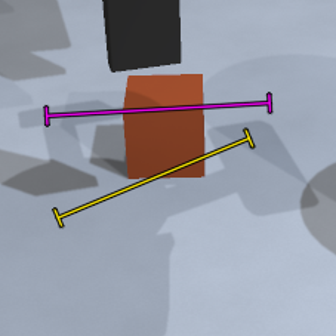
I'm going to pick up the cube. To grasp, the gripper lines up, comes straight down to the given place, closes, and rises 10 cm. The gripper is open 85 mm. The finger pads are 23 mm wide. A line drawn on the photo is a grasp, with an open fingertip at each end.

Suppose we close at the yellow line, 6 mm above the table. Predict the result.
It slips out as the fingers close.
